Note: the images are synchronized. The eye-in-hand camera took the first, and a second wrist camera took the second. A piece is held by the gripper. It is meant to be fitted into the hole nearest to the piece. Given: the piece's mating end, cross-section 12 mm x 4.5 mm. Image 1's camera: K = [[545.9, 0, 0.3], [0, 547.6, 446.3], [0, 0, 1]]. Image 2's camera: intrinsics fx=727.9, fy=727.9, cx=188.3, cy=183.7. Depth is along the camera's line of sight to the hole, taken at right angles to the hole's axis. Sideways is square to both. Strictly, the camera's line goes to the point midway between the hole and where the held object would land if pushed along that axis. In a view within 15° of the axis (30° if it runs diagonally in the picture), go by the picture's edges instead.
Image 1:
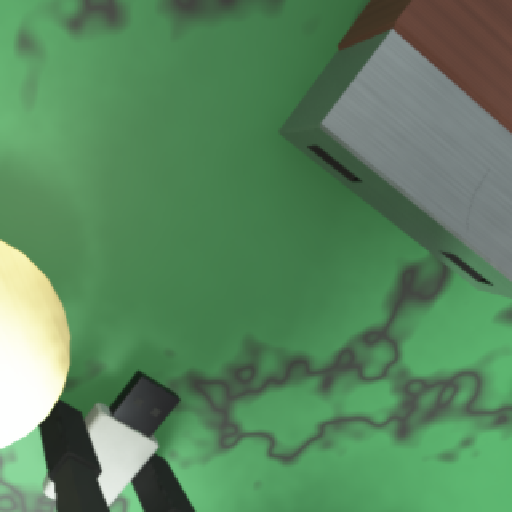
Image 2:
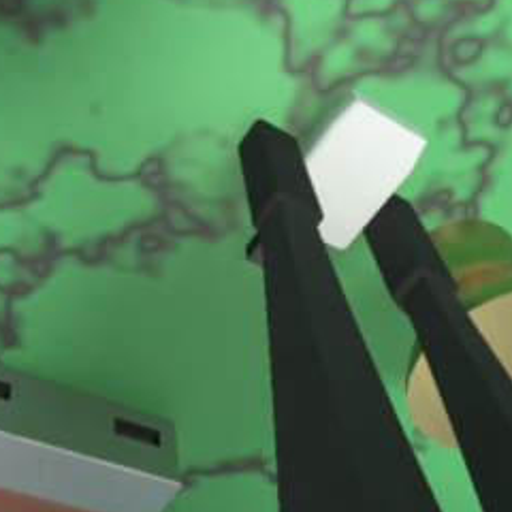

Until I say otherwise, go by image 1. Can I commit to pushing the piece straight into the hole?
No. Turn the piece 5 degrees counterclockwise, as seen from its back end. Then slide it straight in.
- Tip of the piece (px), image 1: (159, 384)
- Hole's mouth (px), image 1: (334, 164)
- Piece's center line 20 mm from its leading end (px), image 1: (109, 447)
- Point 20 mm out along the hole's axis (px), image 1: (262, 254)
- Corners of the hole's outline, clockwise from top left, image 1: (306, 146), (317, 145), (363, 182), (351, 181)
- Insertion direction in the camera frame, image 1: [0.52, -0.75, -0.41]
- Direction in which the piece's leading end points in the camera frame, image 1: [0.52, -0.75, -0.41]
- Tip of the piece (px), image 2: (269, 266)
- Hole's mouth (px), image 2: (137, 432)
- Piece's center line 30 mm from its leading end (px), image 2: (360, 152)
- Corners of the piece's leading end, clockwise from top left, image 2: (243, 247), (292, 271), (295, 284), (246, 260)
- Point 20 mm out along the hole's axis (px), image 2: (181, 376)
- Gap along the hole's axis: 55 mm
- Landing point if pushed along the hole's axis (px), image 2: (137, 432)
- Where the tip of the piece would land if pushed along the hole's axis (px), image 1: (334, 164)
